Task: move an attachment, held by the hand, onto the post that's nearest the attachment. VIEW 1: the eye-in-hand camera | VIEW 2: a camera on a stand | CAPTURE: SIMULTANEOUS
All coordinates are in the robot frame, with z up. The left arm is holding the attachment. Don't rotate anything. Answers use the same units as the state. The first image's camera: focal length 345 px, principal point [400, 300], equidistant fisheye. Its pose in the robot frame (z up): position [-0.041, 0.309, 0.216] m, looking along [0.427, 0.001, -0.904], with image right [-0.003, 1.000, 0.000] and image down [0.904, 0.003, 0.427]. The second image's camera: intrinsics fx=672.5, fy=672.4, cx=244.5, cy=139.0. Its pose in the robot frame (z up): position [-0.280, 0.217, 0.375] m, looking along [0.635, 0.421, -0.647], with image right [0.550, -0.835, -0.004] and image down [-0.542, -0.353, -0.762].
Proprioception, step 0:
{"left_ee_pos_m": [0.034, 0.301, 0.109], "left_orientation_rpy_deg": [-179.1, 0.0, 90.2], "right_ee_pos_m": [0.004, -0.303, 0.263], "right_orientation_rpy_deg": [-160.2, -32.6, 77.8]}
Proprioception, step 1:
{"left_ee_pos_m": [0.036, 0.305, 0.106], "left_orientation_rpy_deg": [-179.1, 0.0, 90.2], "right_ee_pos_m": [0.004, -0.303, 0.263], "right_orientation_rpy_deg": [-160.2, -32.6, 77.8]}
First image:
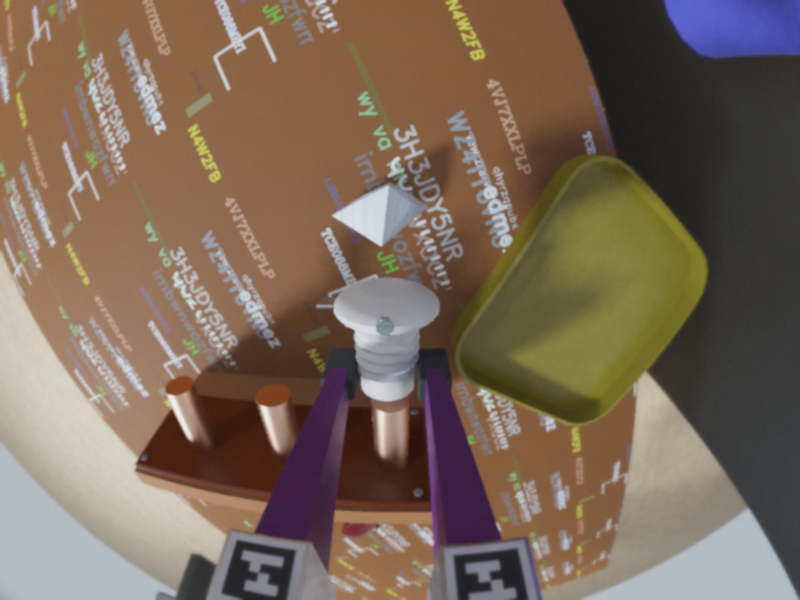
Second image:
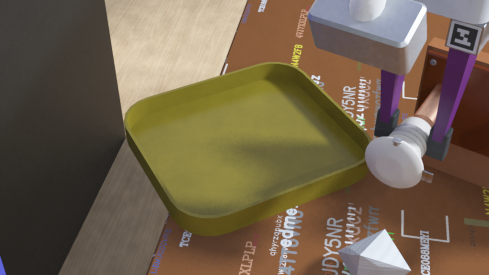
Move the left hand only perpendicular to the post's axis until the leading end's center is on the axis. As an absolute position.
[0.036, 0.306, 0.102]
